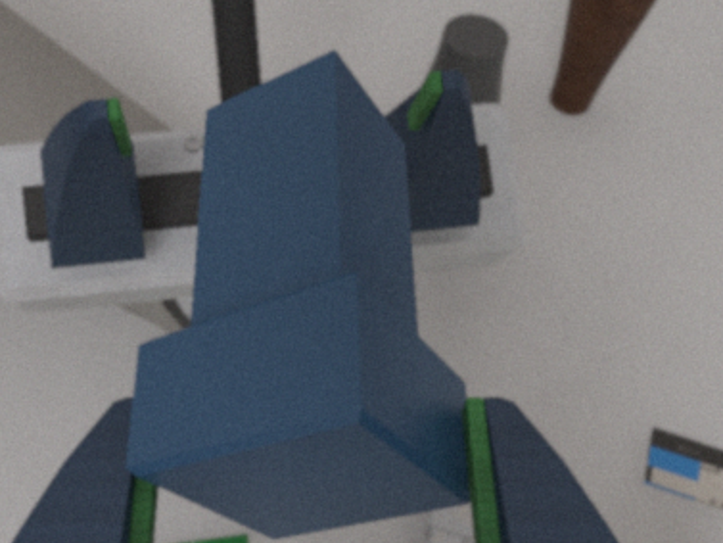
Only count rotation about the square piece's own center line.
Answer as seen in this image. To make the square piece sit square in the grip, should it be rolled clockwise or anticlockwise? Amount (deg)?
Clockwise, 31°
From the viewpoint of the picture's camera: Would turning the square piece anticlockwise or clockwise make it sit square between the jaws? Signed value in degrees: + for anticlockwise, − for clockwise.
-31
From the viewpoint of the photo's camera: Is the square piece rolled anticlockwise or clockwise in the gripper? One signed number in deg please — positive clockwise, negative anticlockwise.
-31
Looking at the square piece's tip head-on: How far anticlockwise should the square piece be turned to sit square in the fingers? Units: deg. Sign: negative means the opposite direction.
31
